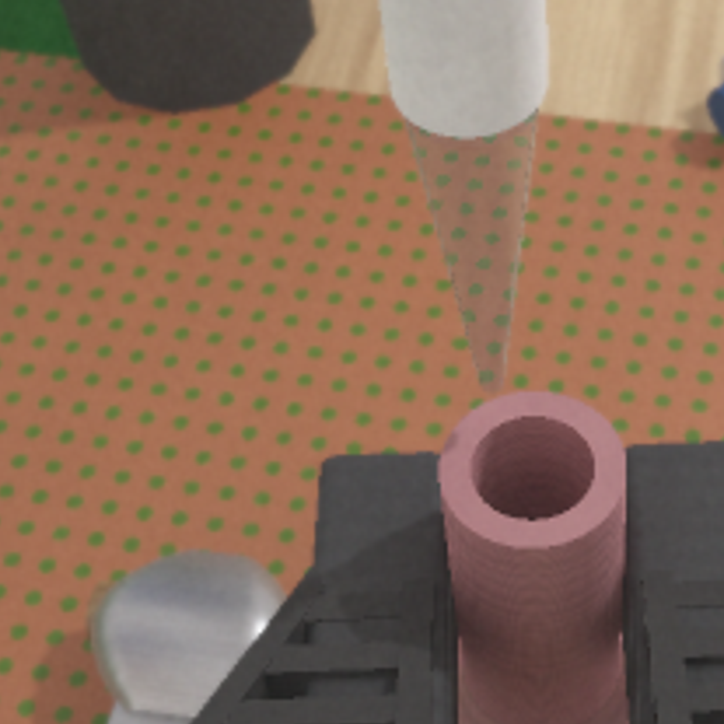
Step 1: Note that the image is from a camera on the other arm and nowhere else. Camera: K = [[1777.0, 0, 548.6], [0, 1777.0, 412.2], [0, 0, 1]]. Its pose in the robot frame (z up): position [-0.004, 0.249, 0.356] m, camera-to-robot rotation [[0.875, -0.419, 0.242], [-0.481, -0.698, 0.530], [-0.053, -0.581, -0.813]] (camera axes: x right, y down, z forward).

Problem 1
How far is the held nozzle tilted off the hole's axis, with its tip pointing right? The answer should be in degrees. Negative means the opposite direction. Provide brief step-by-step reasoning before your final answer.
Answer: Tip at (491, 384)
20 mm back along its center line: (471, 109)
If it were straight, that would be at (471, 109)
The difference has a component of 0.0 px left
At about 23.13 px/mm, that's 0.0 / 23.13 = 0.0 mm
Its back end leans asin(0.0 / 20) = 0° that way
Answer: 0
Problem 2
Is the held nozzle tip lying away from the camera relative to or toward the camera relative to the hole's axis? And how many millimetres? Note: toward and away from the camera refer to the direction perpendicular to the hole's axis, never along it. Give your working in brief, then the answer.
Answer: Tip at (491, 384), hole at (532, 467)
Gap along the axis ≈ 2.7 mm
Pushed straight in, it lands at (494, 413)
Its miss has a component of 55.6 px away from the camera
Scale that way ≈ 15.5 px/mm
Offset = 55.6 / 15.5 = 3.6 mm
Answer: 3.6 mm away
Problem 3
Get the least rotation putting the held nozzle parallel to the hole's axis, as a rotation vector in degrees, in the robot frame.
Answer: [0, 0, 0]
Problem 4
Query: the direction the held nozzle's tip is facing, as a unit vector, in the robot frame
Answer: [-0.03, 0.02, -1.00]
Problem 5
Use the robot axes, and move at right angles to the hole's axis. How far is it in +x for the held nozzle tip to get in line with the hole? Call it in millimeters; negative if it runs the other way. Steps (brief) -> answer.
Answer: Move right ≈ 1.9 mm, along [0.90, -0.43, -0.03]
Move away from the camera ≈ -3.6 mm, along [0.43, 0.90, 0.00]
x: 1.9 × 0.9 + -3.6 × 0.43 = 0.2 mm
Answer: 0.2
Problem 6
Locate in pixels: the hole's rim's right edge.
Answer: (595, 463)
